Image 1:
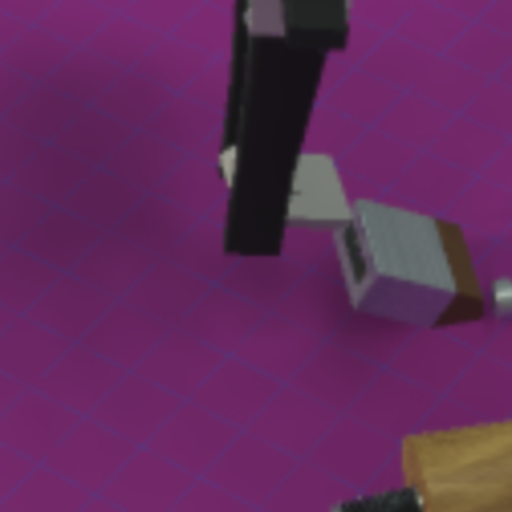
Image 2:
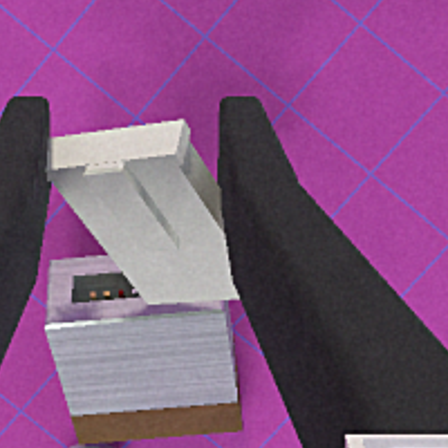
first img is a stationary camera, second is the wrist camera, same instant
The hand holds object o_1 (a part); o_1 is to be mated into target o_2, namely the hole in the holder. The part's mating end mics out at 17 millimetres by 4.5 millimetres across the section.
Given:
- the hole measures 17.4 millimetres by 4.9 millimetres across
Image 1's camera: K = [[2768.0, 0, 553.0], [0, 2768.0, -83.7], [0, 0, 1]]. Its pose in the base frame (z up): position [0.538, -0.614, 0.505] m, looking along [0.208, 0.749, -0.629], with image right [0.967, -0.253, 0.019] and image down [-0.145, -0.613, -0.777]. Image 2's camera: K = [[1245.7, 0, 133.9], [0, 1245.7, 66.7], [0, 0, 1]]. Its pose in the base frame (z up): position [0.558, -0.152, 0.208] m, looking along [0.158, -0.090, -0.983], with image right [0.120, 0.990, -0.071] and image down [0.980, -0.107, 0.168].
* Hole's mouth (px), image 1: (354, 253)
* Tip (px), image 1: (336, 192)
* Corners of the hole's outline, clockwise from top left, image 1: (352, 219), (367, 272), (357, 287), (342, 234)
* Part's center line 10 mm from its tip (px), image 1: (304, 191)
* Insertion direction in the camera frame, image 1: [0.82, 0.28, 0.50]
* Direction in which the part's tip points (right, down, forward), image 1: [0.68, 0.11, 0.72]
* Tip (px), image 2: (209, 287)
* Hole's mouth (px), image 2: (133, 283)
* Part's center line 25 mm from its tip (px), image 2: (126, 171)
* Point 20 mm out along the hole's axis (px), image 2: (111, 184)
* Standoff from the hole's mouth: 6 mm
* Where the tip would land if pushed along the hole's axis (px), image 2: (214, 317)
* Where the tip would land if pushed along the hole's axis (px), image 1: (360, 198)
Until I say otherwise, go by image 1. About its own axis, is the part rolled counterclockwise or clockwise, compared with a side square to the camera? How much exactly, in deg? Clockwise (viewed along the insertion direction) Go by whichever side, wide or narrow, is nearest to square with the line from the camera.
Counterclockwise, 31°
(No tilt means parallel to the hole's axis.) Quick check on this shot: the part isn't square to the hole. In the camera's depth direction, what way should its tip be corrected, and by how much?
Toward the camera, 15°
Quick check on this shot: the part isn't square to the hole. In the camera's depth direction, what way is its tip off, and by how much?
Away from the camera, 15°
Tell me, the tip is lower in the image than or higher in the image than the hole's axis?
Higher
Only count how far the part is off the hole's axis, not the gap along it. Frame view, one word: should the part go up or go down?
down
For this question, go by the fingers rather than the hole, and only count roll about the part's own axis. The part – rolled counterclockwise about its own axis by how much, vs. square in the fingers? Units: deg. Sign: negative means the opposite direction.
-14
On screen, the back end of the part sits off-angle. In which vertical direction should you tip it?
Up
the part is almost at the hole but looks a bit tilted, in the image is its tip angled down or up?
its tip is angled up.
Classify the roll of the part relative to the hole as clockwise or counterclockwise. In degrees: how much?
Clockwise, 14°
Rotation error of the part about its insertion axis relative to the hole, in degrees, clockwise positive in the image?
+14
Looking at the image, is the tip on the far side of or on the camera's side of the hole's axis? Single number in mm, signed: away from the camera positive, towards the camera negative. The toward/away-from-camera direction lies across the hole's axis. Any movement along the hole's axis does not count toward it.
4
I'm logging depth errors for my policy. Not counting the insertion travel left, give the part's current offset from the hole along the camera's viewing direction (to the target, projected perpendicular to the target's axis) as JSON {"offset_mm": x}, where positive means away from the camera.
{"offset_mm": 4}
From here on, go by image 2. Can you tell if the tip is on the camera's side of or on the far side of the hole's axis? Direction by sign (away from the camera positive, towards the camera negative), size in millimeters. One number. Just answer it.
-8
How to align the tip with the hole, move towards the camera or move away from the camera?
Away
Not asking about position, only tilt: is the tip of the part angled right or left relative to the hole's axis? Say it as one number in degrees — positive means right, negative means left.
18
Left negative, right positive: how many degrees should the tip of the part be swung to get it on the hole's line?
-18°
